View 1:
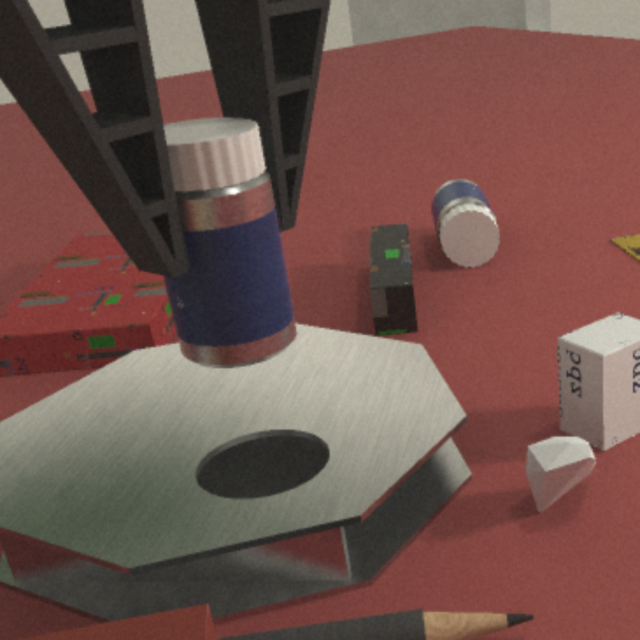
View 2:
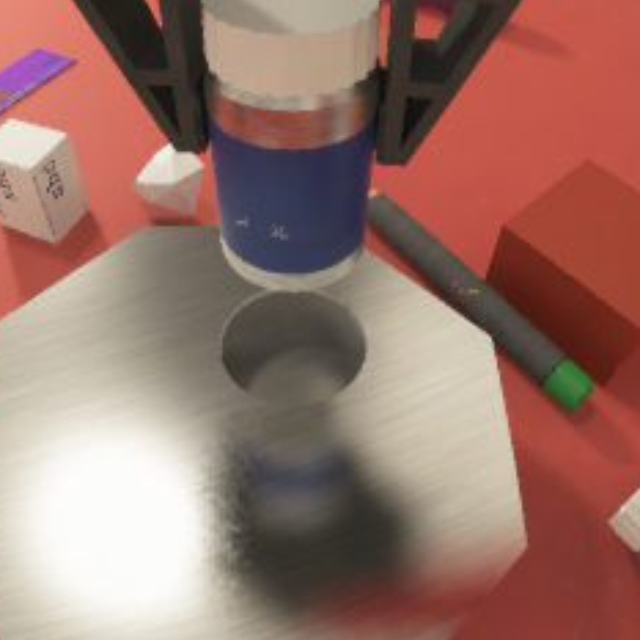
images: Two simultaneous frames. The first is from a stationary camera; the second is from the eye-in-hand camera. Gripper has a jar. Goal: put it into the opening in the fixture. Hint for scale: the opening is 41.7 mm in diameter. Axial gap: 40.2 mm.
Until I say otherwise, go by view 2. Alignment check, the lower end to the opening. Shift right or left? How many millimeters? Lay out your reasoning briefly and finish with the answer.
Lower end at [293, 242], opening at [293, 342]
Gap along the axis ≈ 40.2 mm
Pushed straight in, it lands at [293, 340]
Its miss has a component of 0.0 px right
Scale that way ≈ 3.54 px/mm
Offset = 0.0 / 3.54 = 0.0 mm
Final answer: 0.0 mm
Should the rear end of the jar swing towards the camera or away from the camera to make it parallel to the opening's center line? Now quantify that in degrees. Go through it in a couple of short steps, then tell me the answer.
Lower end at [293, 242]
50 mm back along its center line: [291, 55]
If it were straight, that would be at [291, 55]
The difference has a component of 0.0 px away from the camera
At about 2.68 px/mm, that's 0.0 / 2.68 = 0.0 mm
Its rear end leans asin(0.0 / 50) = 0° that way
Final answer: 0°
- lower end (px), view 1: [240, 346]
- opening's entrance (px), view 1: [263, 462]
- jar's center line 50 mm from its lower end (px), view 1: [206, 179]
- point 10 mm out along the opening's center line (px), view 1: [257, 434]
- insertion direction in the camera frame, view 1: [0.05, 0.88, 0.47]
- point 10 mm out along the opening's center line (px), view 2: [293, 320]
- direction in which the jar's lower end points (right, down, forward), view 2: [0.03, 0.68, 0.74]
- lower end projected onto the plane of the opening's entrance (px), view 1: [264, 462]
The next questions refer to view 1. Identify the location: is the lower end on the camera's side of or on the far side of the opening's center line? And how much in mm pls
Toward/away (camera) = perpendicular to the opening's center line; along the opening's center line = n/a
camera's side, 0.3 mm
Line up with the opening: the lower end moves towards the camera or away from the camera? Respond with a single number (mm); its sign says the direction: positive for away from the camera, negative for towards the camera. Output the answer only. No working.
0.3
